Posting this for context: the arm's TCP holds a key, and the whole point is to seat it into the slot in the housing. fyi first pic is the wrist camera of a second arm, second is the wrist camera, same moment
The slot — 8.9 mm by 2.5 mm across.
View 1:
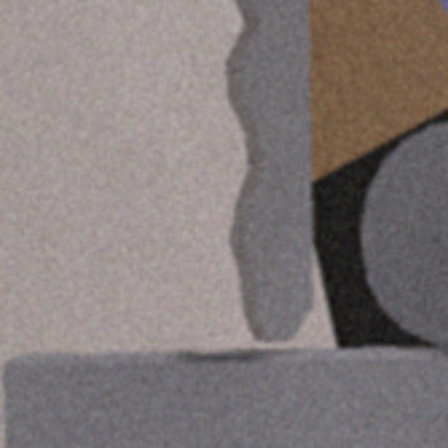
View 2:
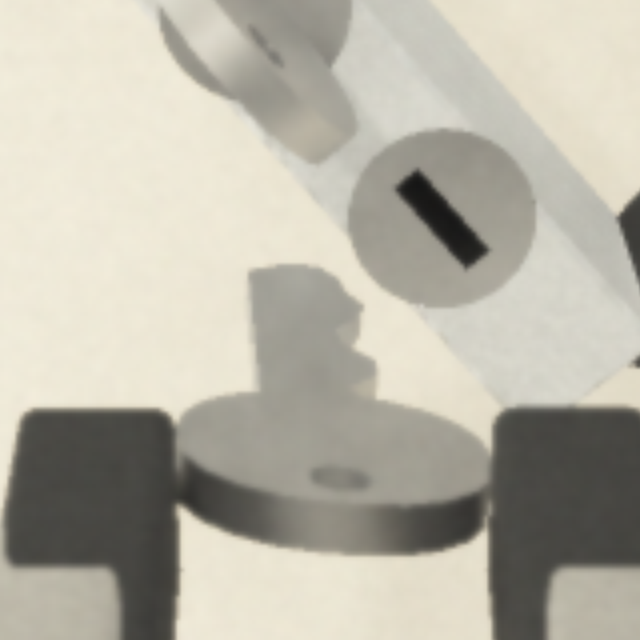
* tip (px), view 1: [272, 341]
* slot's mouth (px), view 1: [228, 351]
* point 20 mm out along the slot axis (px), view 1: [223, 123]
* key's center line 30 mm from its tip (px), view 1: [266, 15]
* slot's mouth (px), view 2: [442, 219]
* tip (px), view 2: [300, 278]
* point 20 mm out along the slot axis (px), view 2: [453, 307]
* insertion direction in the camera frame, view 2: [0.00, -0.35, 0.94]
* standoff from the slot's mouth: 0.7 mm
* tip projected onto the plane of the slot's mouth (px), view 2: [300, 275]
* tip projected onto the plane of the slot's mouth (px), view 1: [273, 348]
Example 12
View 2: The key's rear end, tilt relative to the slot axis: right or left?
right
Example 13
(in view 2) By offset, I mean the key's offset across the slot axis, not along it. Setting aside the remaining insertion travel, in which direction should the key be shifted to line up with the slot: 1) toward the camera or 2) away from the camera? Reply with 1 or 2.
1
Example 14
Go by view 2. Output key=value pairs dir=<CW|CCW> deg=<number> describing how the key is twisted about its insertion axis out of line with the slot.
dir=CCW deg=43
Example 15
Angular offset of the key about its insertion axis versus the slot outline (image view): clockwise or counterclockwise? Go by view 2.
counterclockwise
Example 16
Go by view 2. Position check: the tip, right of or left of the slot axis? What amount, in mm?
left, 11.2 mm
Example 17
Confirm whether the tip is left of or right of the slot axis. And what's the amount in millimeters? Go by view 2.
left, 11.2 mm
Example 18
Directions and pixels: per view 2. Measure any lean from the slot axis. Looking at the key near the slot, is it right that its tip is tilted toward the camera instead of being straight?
No
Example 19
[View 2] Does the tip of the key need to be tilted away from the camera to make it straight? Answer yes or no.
no
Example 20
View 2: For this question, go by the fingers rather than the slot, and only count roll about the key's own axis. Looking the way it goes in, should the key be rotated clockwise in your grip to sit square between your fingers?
No
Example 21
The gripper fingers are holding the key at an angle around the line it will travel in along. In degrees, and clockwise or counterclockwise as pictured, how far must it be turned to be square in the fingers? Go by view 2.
6 degrees, counterclockwise
